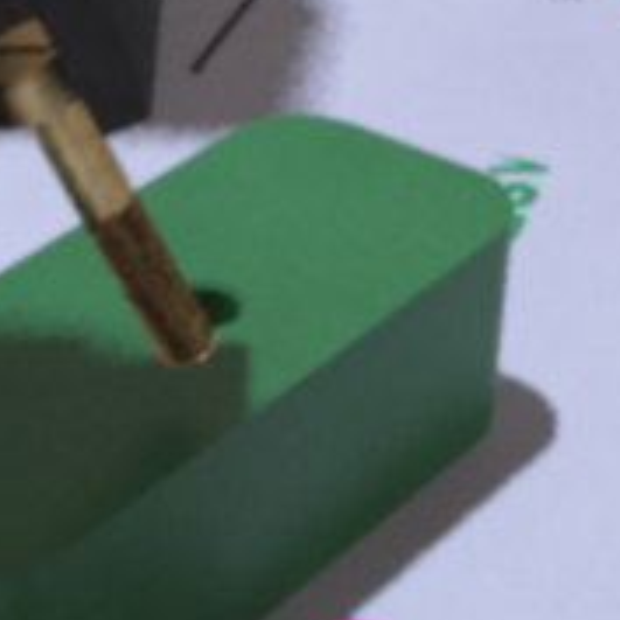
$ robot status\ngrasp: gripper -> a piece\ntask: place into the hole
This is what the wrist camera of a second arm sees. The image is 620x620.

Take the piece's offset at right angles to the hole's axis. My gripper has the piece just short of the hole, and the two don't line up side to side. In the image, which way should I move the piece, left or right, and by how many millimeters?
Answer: Right, 1.1 mm
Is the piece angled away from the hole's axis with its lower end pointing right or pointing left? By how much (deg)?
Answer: 24.9° right
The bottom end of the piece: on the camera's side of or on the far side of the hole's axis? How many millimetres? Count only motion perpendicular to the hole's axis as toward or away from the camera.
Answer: 13.6 mm to the camera's side
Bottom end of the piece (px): (189, 350)
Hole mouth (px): (202, 303)
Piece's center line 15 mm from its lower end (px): (107, 204)
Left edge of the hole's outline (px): (164, 303)
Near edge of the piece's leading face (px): (189, 367)
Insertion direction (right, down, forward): [0.02, 0.80, 0.59]
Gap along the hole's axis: 4.5 mm
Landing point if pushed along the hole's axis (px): (189, 395)
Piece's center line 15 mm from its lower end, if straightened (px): (190, 187)
